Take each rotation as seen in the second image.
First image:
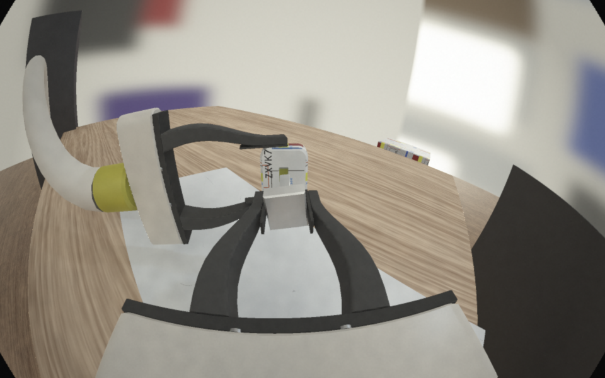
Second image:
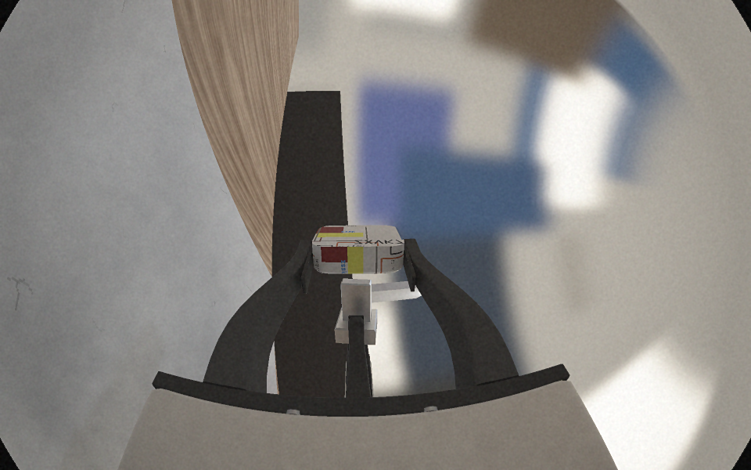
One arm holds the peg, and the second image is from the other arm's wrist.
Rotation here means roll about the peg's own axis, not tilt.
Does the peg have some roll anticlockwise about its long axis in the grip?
no
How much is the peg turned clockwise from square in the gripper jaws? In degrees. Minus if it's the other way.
7
